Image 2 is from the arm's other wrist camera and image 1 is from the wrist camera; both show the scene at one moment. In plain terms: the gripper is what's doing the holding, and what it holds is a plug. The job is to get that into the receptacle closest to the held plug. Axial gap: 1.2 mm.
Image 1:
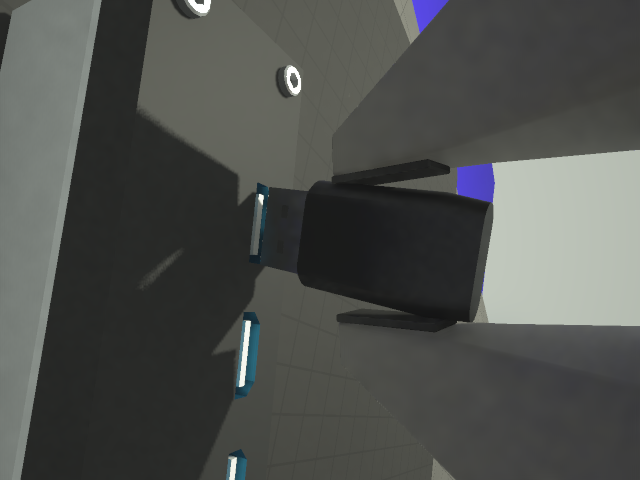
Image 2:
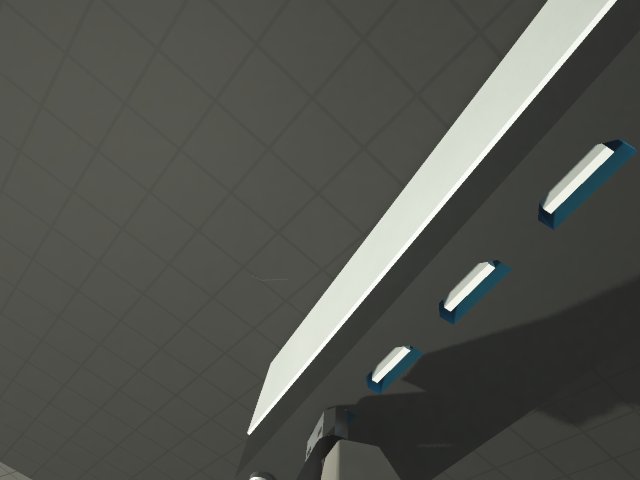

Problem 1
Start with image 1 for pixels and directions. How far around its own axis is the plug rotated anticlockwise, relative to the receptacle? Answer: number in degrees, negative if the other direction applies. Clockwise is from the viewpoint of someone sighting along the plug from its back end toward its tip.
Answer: 9
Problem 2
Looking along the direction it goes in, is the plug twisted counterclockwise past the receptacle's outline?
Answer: Yes.
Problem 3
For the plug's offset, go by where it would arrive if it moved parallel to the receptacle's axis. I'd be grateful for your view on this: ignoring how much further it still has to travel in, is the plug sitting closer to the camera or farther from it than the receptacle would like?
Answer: farther
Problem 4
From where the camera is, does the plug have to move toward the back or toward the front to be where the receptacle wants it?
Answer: front
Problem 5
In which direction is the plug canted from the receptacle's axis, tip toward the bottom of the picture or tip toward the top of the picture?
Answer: Up
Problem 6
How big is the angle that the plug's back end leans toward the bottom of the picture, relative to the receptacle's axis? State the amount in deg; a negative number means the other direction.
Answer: 9
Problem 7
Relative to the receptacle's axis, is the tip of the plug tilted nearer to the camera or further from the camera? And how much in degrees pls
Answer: 2° further
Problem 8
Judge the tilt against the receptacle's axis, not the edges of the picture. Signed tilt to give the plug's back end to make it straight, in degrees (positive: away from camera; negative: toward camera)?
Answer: +2°
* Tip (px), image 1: (271, 226)
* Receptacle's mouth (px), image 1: (261, 224)
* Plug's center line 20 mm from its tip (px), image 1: (370, 243)
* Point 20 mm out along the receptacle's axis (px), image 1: (362, 222)
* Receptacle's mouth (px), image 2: (330, 427)
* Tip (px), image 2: (325, 429)
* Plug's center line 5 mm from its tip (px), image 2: (324, 448)
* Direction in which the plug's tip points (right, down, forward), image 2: [0.06, -0.37, 0.93]
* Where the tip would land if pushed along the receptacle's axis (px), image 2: (326, 424)
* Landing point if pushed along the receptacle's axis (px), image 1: (266, 226)
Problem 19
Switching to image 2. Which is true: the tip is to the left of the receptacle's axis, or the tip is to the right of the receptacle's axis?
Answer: Left
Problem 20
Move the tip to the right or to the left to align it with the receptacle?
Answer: Right
